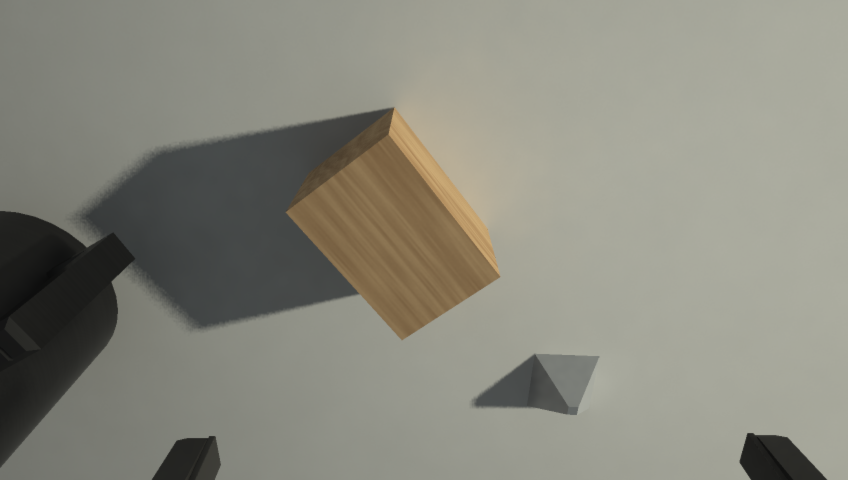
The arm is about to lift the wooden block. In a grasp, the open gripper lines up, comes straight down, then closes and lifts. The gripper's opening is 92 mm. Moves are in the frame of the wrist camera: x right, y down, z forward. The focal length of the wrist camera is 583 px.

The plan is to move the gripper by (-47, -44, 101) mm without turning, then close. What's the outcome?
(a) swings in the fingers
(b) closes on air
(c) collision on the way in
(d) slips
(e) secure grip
c

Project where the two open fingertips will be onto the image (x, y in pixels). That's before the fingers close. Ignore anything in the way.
(185, 219) and (448, 217)

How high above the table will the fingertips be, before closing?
23 mm

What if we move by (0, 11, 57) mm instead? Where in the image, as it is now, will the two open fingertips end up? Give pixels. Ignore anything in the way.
(291, 416) and (629, 414)

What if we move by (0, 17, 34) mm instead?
(270, 472) and (662, 469)
